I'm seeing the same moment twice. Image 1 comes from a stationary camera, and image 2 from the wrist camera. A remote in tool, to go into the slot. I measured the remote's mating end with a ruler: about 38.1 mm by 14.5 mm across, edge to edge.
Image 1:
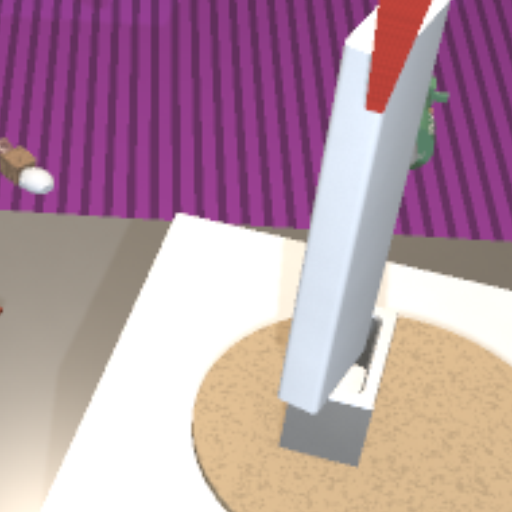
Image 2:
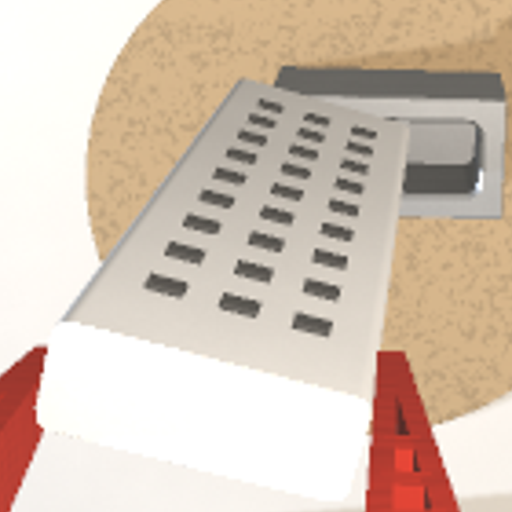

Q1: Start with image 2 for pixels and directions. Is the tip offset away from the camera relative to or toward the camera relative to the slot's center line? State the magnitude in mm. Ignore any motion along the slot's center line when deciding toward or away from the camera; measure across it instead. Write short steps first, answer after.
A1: Image 2: tip at [316, 132], slot at [387, 158]
Image 1: tip at [321, 371], slot at [346, 348]
Let g be the gap along the axis, d the offset away from image 2's camera, and s the offset to the right in image 2
s ≈ -15.8 mm
In image 2 it looks -4.2 mm out along the axis: 0.28 g + 0.95 d + 0.1 s = -4.2
In image 1 it looks -8.9 mm out along the axis: 0.75 g - 0.13 d + 0.64 s = -8.9
Solving: g = 1.1 mm, d = -3.1 mm
So: Toward, 3.1 mm

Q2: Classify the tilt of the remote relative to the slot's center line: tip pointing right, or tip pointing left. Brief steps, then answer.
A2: Tip at [316, 132]
50 mm back along its center line: [287, 205]
If it were straight, that would be at [295, 207]
The difference has a component of 8.4 px left
At about 5.73 px/mm, that's 8.4 / 5.73 = 1.5 mm
Its tail end leans asin(1.5 / 50) = 2° that way, so its tip points right
So: Right

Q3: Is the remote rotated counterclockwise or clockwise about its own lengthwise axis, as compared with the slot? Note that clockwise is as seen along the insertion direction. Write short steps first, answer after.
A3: Across its tip, its midline runs from [229, 108] to [402, 157]
Matched to the slot, that would run from [226, 130] to [406, 135]
So it's rolled about 15° clockwise
So: Clockwise

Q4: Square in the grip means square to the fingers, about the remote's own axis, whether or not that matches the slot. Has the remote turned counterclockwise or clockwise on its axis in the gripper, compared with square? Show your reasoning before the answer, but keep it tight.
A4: Across its tip, its midline runs from [229, 108] to [402, 157]
Square in the fingers, that would run from [226, 130] to [406, 135]
So it's rolled about 15° clockwise
So: Clockwise
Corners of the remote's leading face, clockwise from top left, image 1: [327, 329], [366, 346], [315, 415], [275, 397]
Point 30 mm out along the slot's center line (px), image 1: [363, 278]
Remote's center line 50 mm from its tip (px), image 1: [347, 252]
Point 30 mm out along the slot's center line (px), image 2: [384, 202]
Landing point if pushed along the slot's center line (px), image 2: [317, 131]
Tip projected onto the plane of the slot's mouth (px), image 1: [321, 374]

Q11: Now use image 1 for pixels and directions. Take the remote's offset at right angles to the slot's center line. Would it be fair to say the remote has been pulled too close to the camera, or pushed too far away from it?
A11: pulled

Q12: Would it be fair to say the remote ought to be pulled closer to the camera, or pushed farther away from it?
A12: pushed
